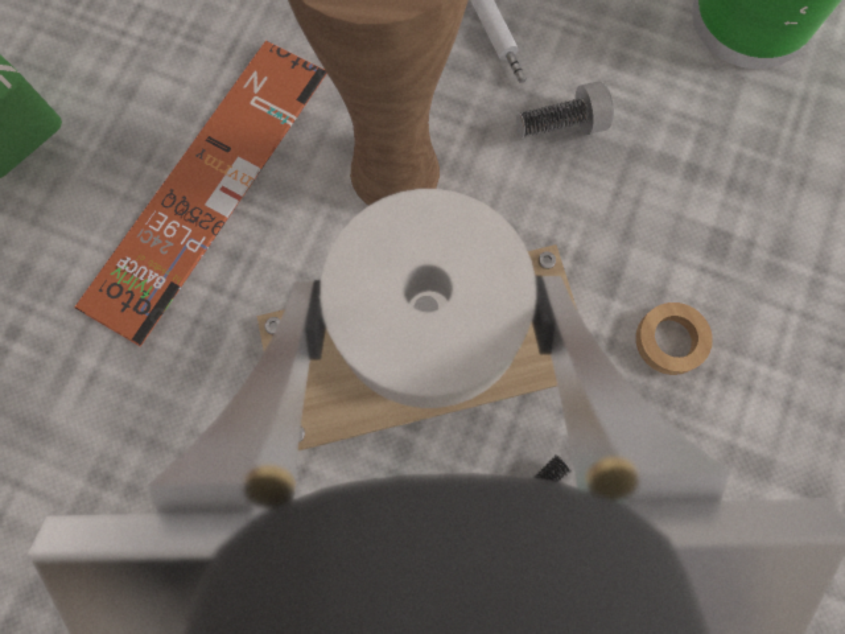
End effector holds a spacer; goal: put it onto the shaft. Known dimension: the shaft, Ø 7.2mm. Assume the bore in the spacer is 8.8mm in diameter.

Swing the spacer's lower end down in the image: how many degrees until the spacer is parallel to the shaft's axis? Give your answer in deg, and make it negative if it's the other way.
0
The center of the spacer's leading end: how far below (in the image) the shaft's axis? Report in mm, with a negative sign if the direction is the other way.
19.8
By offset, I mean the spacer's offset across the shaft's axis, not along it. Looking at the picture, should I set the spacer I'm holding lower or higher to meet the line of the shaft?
higher
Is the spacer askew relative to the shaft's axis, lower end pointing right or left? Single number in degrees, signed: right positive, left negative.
1
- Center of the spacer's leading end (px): (429, 312)
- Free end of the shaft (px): (426, 307)
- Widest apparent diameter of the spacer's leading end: 191 px
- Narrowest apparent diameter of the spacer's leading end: 184 px
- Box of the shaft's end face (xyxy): [414, 295, 438, 319]
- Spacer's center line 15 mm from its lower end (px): (427, 290)
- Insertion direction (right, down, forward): [0.01, 0.26, 0.96]
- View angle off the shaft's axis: 16°
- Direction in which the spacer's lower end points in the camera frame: [0.03, 0.26, 0.97]
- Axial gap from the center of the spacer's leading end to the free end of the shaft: 66.0 mm
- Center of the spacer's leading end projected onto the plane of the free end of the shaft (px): (427, 373)
